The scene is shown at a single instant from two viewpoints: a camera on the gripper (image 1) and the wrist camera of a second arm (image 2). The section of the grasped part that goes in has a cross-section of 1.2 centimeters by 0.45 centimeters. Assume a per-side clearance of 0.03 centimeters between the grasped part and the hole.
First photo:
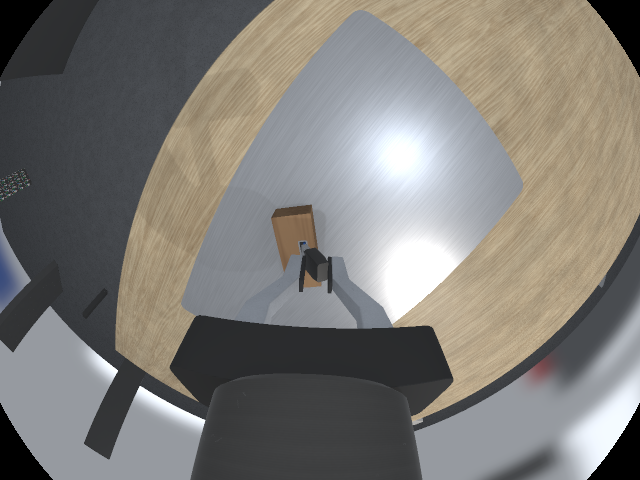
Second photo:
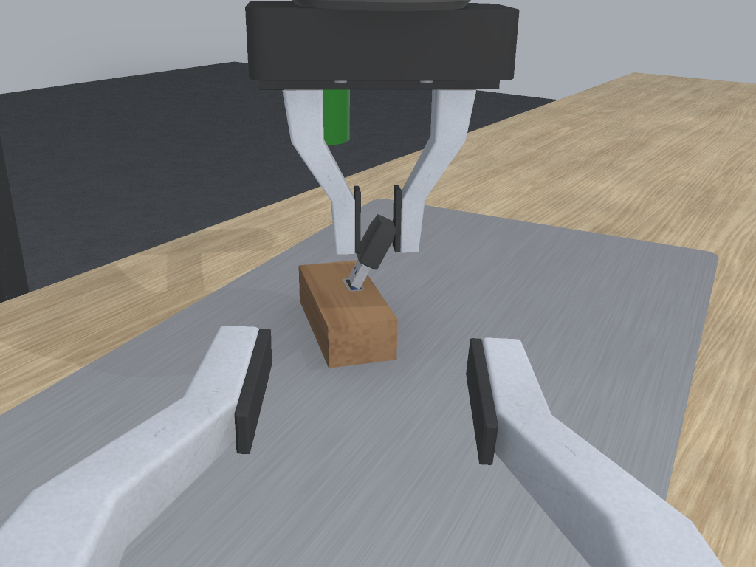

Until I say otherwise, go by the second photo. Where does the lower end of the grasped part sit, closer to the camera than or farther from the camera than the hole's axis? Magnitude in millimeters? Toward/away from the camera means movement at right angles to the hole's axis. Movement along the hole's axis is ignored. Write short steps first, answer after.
The second photo: leading end at (354, 282), hole at (353, 284)
The first photo: leading end at (303, 251), hole at (303, 248)
Let g be the gap along the axis, d the offset away from the second photo's camera, and s the offset to the right in the second photo
s ≈ 0.3 mm
In the second photo it looks 0.7 mm out along the axis: 0.92 g + 0.4 d = 0.7
In the first photo it looks 1.8 mm out along the axis: 0.51 g - 0.86 d - 0.03 s = 1.8
Solving: g = 1.3 mm, d = -1.3 mm
Final answer: closer, 1.3 mm
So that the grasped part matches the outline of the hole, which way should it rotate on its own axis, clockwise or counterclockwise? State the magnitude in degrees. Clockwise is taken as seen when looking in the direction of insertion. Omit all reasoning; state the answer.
counterclockwise, 10 degrees
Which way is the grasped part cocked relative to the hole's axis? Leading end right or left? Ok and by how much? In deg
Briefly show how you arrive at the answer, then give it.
Leading end at (354, 282)
30 mm back along its center line: (384, 226)
If it were straight, that would be at (354, 221)
The difference has a component of 30.4 px right
At about 2.24 px/mm, that's 30.4 / 2.24 = 13.6 mm
Its back end leans asin(13.6 / 30) = 27° that way, so its leading end points left
Final answer: left, 27 degrees
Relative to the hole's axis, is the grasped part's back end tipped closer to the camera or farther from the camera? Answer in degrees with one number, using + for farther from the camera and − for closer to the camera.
5
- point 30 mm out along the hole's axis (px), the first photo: (300, 271)
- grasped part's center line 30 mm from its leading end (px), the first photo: (321, 270)
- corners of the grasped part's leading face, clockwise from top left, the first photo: (301, 244), (306, 243), (306, 257), (301, 258)
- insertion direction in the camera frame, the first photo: [0.01, -0.47, 0.88]
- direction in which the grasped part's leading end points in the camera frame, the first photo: [-0.45, -0.40, 0.80]
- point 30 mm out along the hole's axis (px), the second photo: (353, 222)
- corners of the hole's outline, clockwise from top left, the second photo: (344, 279), (355, 278), (362, 289), (351, 290)
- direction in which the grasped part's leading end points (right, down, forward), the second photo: [-0.46, 0.85, 0.26]
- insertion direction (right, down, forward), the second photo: [-0.02, 0.92, 0.40]
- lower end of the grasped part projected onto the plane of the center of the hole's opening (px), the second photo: (354, 285)
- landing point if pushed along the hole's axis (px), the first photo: (304, 250)
